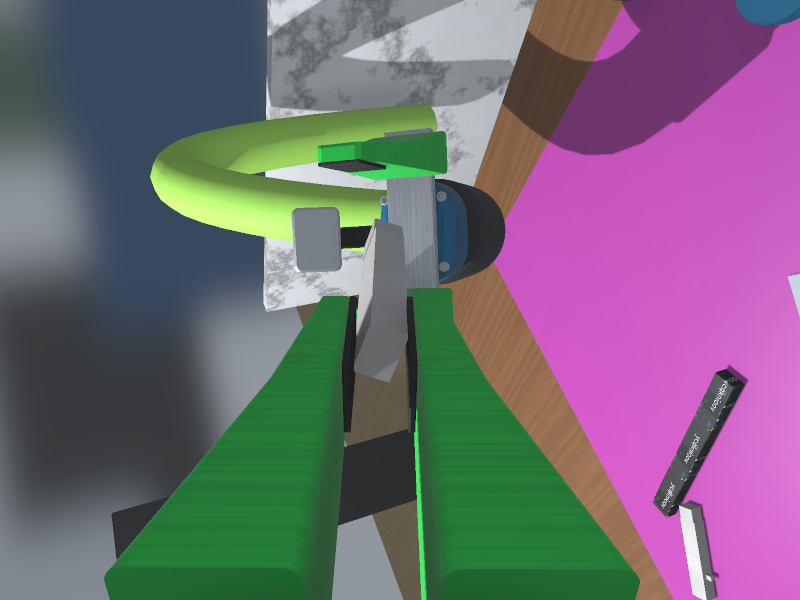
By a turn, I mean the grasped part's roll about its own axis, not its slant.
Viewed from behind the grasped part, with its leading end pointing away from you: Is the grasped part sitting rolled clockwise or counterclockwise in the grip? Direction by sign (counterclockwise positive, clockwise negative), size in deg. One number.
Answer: -19.4
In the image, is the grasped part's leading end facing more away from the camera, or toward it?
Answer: Away
